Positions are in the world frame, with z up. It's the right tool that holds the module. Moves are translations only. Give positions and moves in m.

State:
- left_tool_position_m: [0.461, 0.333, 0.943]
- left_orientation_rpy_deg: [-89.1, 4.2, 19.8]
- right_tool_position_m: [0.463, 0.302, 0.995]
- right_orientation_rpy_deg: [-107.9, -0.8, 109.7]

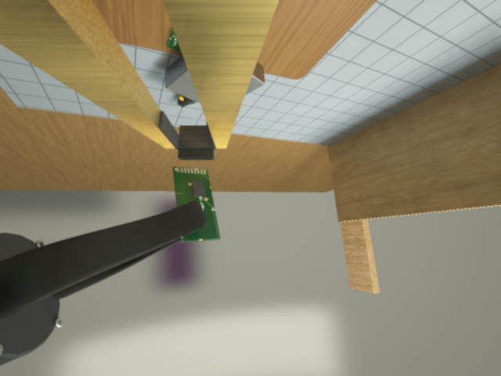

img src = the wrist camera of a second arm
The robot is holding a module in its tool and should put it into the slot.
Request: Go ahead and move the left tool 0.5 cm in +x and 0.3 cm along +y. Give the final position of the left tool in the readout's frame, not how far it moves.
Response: [0.466, 0.336, 0.943]
